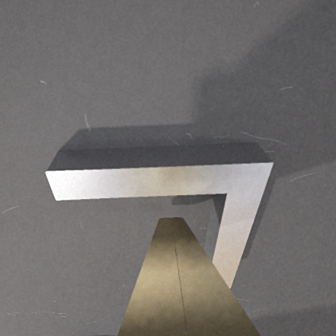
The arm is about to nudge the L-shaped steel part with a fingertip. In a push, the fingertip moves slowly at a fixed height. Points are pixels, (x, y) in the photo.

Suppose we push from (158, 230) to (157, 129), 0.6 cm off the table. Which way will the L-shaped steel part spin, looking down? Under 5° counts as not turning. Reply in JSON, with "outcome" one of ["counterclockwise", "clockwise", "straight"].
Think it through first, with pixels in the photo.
In the photo, it goes mostly up.
The center of mass is at (194, 206).
The push's line passes left of the center of mass.
Pushing up, left of the center of mass, turns it clockwise.
Answer: {"outcome": "clockwise"}
